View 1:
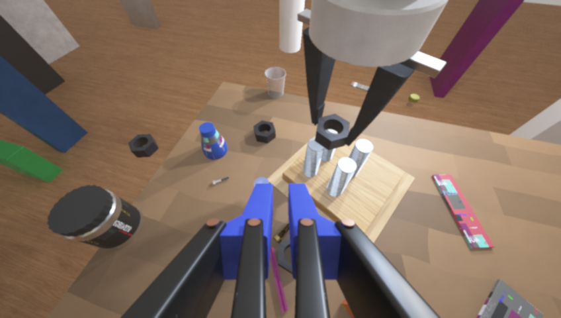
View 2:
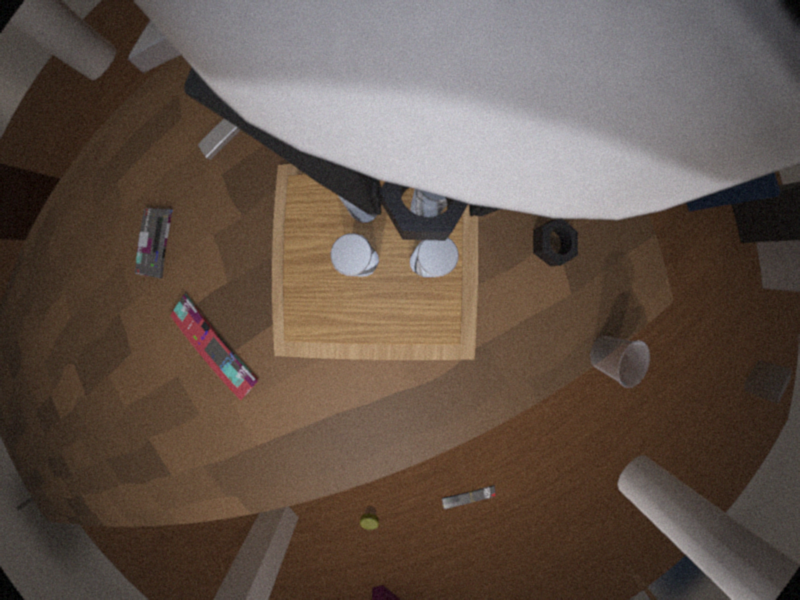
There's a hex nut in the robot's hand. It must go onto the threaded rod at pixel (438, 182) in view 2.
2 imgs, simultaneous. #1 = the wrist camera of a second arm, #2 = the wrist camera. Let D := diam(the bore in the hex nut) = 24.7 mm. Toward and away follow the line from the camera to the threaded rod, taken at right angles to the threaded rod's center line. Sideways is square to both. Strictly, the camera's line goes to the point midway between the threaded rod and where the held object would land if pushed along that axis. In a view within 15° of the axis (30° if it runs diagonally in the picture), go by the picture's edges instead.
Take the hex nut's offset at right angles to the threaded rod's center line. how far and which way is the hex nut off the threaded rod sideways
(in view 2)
1.9 mm left
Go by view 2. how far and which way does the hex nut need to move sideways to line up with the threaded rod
1.9 mm right
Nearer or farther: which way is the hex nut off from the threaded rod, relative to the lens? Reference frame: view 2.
Nearer
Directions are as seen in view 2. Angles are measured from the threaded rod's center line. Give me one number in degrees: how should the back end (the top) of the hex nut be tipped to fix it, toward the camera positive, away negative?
+3°
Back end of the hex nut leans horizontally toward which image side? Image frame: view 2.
Left
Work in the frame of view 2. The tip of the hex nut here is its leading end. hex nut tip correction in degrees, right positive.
-3
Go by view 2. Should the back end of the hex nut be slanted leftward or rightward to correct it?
It should be slanted rightward.
